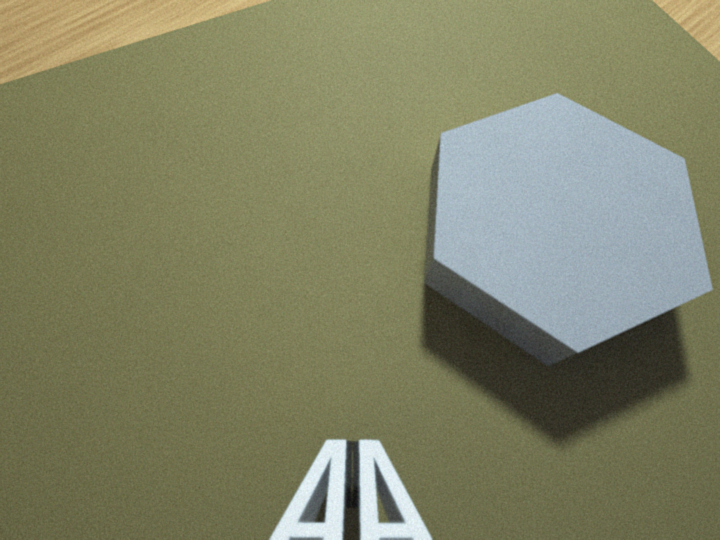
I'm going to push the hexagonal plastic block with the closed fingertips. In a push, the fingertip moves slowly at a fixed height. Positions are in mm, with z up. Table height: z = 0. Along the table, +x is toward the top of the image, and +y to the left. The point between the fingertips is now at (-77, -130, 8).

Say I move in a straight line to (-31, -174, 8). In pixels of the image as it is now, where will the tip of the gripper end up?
(509, 272)

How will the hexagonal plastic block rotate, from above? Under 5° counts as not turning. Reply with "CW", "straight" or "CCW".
straight
